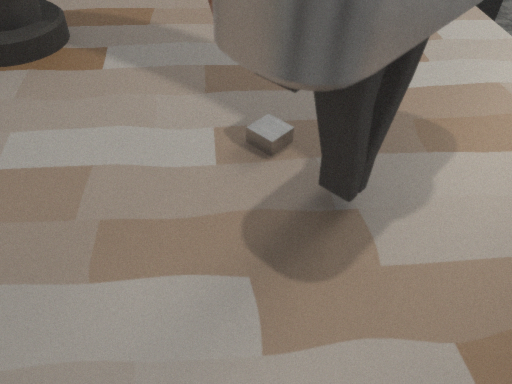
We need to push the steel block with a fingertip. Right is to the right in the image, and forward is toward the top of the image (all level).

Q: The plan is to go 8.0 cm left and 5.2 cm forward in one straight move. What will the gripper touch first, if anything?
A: The steel block
